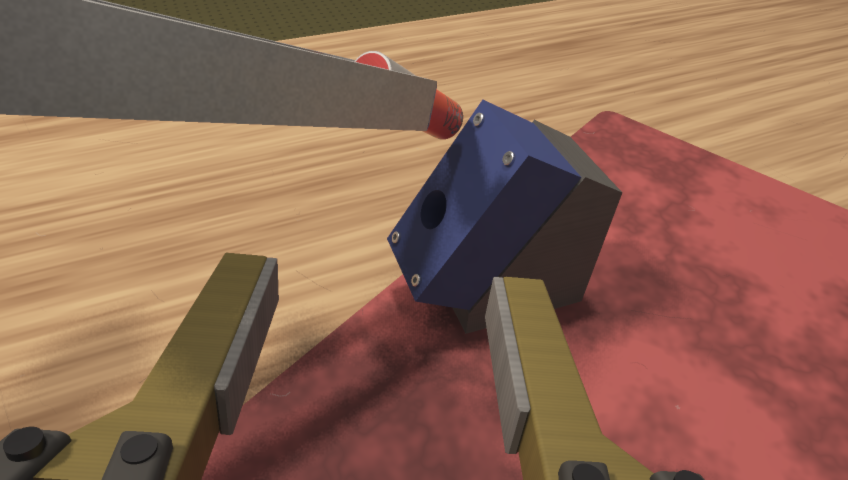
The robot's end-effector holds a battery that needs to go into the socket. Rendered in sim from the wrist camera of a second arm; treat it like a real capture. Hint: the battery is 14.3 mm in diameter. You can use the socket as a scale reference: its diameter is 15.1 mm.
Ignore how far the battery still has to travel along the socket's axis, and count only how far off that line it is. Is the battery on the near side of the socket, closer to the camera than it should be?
Yes
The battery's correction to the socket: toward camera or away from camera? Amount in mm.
Away from camera, 1.4 mm.
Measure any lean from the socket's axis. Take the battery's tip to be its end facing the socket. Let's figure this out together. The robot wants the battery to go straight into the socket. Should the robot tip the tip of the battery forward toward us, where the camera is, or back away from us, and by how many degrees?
Forward toward us, 26 degrees.
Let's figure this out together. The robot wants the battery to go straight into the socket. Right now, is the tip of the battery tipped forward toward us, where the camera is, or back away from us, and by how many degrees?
Back away from us, 26 degrees.
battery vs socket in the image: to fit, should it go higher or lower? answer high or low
low
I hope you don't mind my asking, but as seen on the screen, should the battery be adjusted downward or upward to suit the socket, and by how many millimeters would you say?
Downward, 31.8 mm
